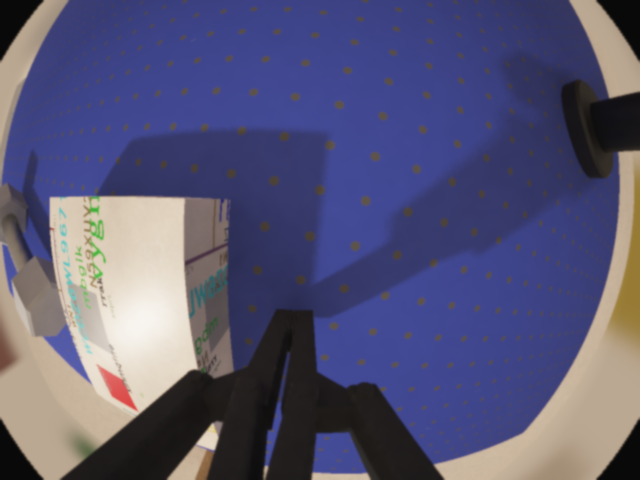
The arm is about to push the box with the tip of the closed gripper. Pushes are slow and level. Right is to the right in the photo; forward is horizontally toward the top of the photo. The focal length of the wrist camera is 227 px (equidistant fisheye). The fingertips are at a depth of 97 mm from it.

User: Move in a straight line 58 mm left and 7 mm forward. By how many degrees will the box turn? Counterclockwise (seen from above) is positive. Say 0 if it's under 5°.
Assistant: 12
